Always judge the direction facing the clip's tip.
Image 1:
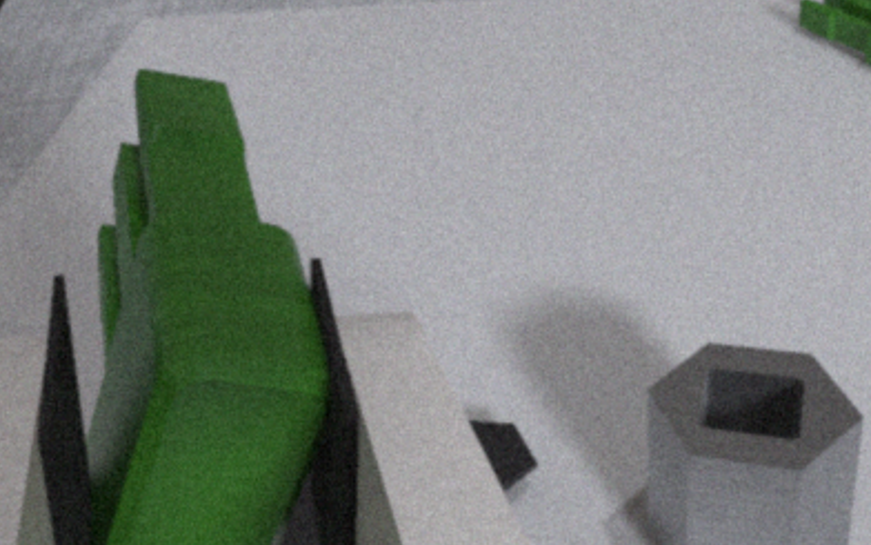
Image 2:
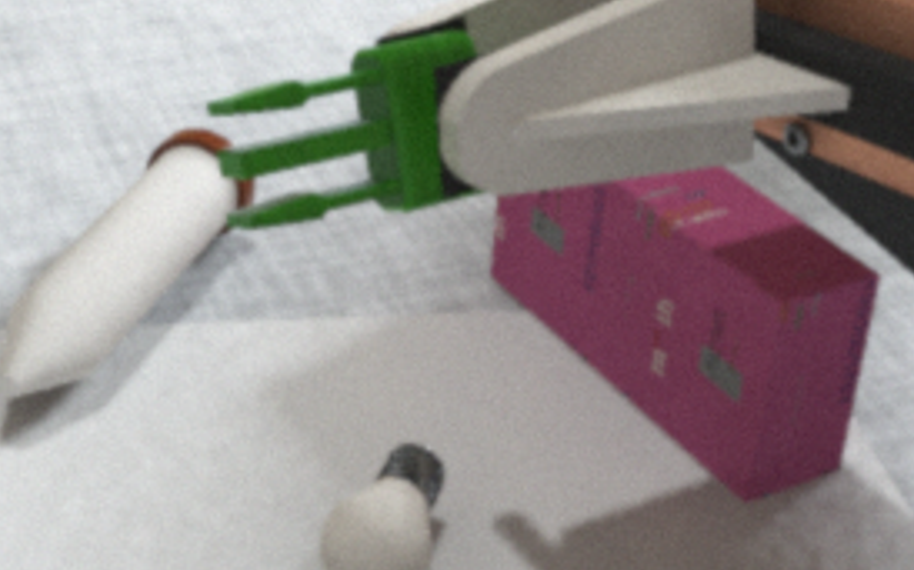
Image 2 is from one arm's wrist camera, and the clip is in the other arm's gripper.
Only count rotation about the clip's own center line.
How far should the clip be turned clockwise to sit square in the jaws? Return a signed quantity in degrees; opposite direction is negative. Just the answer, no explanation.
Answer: 17
